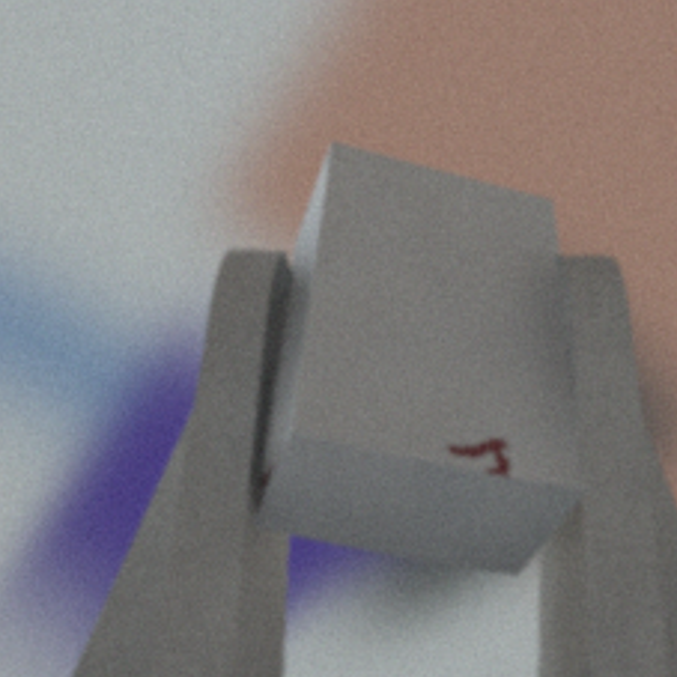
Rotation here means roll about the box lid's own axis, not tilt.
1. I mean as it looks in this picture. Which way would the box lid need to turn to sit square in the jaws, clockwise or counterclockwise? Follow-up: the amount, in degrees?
Counterclockwise, 18 degrees
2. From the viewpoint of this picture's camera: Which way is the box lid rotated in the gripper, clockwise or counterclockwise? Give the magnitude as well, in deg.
Clockwise, 18 degrees
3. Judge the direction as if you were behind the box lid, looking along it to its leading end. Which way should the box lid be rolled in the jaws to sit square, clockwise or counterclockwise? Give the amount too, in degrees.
Counterclockwise, 18 degrees
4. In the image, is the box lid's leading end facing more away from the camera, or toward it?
Away
